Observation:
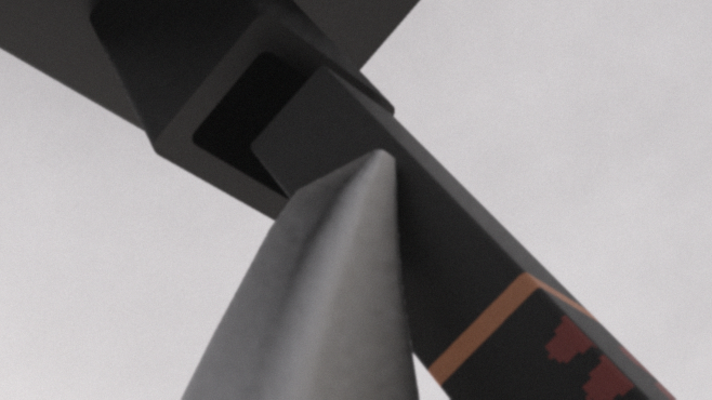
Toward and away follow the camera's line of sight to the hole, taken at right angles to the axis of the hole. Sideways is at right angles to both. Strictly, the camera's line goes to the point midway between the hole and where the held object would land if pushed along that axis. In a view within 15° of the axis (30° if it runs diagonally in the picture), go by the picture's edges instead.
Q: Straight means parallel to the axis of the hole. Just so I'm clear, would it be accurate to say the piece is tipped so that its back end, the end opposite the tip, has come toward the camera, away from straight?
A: No
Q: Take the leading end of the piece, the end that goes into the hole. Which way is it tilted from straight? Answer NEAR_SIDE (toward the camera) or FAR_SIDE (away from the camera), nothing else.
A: NEAR_SIDE
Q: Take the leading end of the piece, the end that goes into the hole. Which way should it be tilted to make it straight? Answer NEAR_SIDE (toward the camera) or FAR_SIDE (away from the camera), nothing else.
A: FAR_SIDE
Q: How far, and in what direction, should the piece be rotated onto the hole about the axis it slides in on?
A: 2 degrees counterclockwise
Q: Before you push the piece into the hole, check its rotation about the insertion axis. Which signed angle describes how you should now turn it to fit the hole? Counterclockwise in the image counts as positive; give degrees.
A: +2°
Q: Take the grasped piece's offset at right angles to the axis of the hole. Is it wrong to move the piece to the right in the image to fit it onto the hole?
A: Yes
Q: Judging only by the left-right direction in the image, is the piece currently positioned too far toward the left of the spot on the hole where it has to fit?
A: No
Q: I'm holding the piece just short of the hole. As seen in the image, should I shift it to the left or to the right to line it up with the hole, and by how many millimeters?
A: To the left, 4 mm
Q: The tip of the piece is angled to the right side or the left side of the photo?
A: It is angled to the left side.
